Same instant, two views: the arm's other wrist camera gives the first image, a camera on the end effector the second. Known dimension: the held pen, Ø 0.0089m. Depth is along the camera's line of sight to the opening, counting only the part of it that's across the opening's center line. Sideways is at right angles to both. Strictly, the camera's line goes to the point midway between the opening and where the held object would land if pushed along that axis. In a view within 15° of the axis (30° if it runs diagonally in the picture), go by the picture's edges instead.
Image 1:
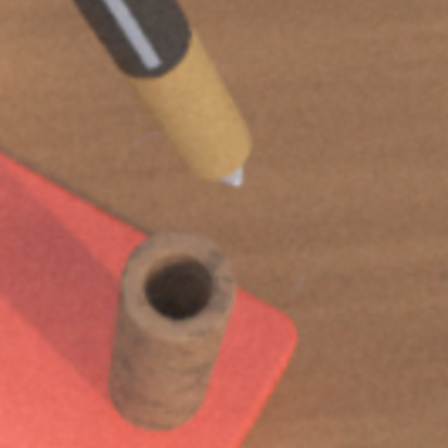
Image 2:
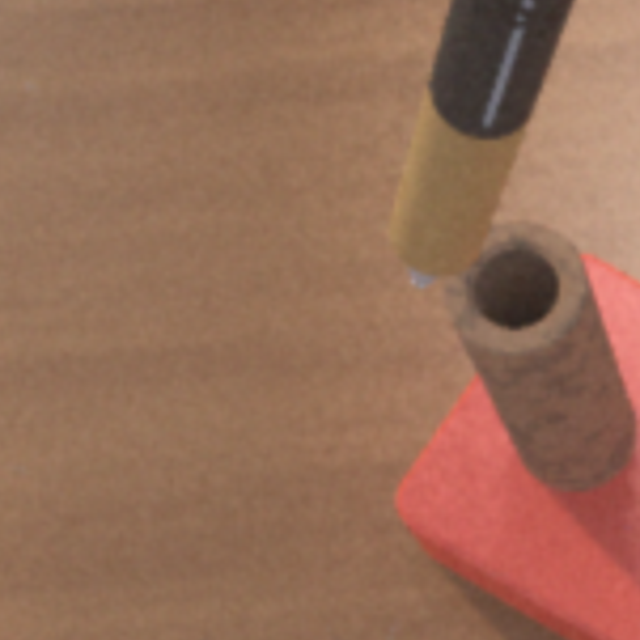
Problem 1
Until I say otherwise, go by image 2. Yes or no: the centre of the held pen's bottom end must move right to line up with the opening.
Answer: yes

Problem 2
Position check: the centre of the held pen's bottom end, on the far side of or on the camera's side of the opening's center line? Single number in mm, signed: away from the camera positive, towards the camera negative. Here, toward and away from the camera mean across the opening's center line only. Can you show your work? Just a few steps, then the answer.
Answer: Image 2: lower end at x=420, y=283, opening at x=515, y=286
Image 1: lower end at x=237, y=181, opening at x=178, y=284
Let g be the gap along the axis, d the offset away from image 2's camera, and s the offset to the right in image 2
s ≈ -8.8 mm
In image 2 it looks 3.7 mm out along the axis: 0.41 g + 0.91 d + 0.04 s = 3.7
In image 1 it looks 14.2 mm out along the axis: 0.33 g - 0.74 d - 0.58 s = 14.2
Solving: g = 18.7 mm, d = -4.0 mm
Answer: -4.0
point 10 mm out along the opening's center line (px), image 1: x=183, y=259
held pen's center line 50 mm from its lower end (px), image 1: x=132, y=11
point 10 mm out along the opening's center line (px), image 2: x=500, y=249
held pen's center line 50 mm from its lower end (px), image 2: x=495, y=52
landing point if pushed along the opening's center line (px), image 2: x=454, y=350
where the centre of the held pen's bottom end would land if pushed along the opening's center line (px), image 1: x=223, y=233

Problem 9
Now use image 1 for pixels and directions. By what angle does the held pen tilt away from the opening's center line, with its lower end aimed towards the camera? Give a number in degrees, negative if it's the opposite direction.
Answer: -5

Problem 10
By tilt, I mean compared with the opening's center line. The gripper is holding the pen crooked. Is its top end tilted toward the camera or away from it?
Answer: toward

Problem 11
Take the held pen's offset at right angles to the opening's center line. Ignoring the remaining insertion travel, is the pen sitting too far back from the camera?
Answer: Yes.

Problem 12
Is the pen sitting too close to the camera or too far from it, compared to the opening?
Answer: Too far
